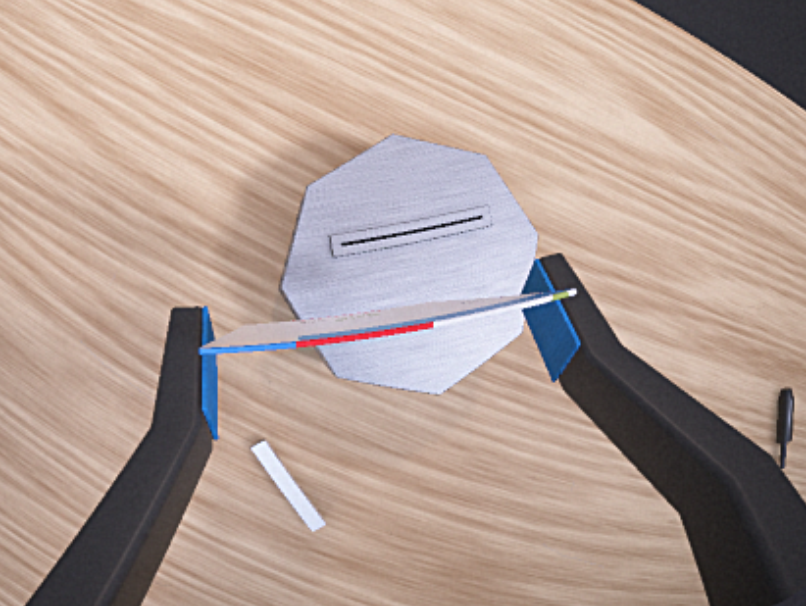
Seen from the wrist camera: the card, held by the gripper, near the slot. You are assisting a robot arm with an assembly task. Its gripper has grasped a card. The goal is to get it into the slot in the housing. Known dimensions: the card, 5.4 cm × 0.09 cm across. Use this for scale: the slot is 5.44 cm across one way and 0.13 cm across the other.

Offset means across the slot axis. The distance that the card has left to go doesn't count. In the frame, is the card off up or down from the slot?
down

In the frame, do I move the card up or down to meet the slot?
up

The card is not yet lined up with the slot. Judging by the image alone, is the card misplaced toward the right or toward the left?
Toward the left

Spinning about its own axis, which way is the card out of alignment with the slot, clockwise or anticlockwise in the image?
It's out clockwise.

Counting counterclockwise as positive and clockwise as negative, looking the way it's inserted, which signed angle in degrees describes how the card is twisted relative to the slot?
-3°

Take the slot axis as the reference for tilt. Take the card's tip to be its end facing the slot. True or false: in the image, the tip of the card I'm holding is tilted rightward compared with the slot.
True
